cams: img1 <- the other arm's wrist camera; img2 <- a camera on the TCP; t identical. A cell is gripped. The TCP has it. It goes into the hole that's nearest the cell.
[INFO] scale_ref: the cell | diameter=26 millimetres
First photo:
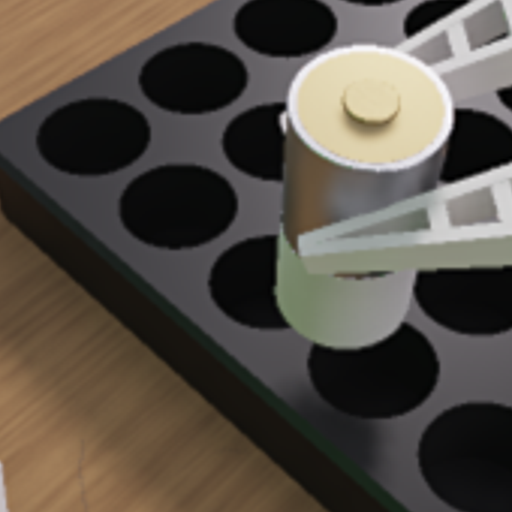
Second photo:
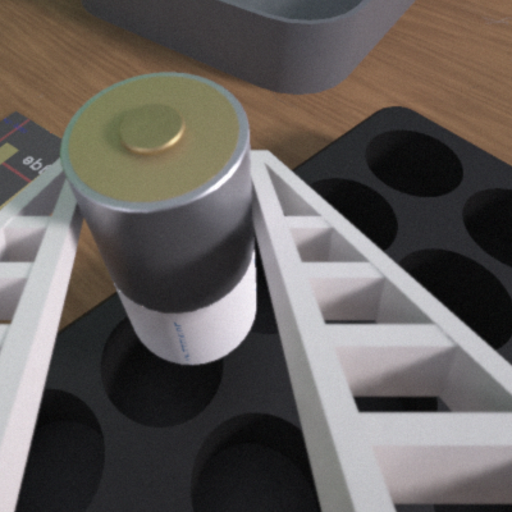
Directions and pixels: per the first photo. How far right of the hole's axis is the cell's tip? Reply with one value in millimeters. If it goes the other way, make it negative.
-7.3
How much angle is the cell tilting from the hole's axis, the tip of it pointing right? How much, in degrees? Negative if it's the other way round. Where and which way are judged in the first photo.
-3
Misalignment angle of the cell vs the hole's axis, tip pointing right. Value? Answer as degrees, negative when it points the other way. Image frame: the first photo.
-3
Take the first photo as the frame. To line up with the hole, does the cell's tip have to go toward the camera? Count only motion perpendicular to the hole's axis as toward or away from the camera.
yes
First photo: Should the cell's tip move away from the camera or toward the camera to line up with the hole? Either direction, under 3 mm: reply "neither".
toward
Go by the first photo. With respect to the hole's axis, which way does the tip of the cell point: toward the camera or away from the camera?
away
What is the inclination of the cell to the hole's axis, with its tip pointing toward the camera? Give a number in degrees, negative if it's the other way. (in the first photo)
-5
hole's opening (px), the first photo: x=373, y=365
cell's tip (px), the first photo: x=342, y=293
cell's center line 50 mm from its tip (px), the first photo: x=371, y=105
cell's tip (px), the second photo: x=192, y=300
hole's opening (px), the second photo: x=161, y=360
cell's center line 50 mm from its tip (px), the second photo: x=152, y=131
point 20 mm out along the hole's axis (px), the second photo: x=156, y=317
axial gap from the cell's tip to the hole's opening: 14.6 mm
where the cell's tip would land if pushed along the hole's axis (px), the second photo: x=192, y=333
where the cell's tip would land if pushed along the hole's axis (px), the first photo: x=339, y=340
